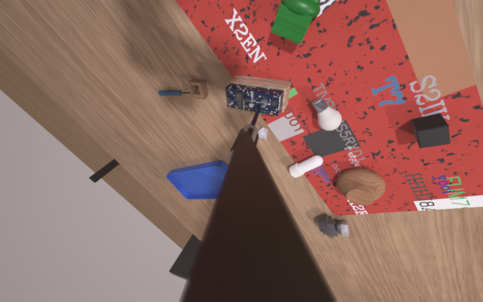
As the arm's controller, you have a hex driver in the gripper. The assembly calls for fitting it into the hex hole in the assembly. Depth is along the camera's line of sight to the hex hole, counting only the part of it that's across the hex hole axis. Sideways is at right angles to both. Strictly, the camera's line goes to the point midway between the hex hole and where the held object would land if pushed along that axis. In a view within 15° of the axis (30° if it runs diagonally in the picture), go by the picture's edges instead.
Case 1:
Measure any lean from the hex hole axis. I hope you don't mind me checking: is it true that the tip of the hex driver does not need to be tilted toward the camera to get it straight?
No
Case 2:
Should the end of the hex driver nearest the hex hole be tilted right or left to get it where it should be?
right
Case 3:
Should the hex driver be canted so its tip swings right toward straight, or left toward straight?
Right
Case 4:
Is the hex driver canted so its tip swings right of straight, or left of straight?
Left
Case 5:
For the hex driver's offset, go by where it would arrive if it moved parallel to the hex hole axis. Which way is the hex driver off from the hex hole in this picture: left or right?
left
